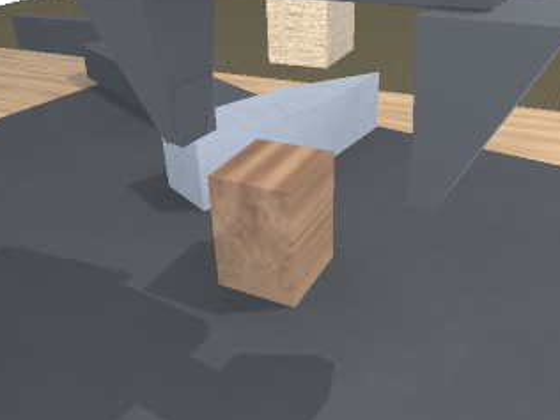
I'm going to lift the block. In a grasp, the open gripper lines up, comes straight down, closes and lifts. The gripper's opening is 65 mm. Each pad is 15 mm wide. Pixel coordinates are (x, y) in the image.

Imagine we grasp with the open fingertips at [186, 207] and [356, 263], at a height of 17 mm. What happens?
It's held firmly, and lifts cleanly.
